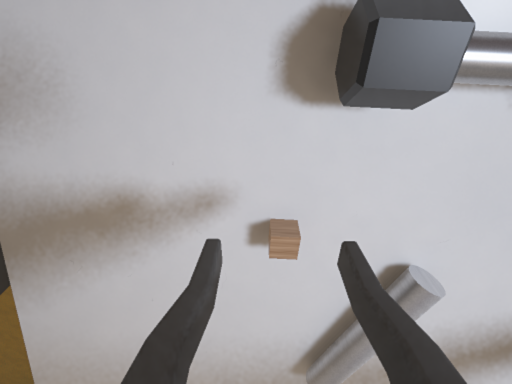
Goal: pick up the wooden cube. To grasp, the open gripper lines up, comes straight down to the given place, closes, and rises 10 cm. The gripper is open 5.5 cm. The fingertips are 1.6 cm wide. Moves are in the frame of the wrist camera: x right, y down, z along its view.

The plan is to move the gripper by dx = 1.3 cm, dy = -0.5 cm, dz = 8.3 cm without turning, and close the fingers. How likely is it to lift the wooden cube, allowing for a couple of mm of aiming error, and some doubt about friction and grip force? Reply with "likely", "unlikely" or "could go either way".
could go either way

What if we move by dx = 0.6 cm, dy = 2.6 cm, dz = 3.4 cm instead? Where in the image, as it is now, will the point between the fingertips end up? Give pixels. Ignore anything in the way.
[285, 282]

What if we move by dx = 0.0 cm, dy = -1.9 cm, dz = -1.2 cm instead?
[283, 215]

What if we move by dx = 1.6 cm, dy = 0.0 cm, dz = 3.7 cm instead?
[301, 238]

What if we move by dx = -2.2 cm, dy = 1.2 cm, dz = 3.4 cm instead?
[238, 259]

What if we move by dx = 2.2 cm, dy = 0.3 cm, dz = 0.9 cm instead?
[322, 253]

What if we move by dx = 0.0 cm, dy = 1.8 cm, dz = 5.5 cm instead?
[272, 260]

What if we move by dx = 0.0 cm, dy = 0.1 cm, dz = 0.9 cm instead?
[277, 251]
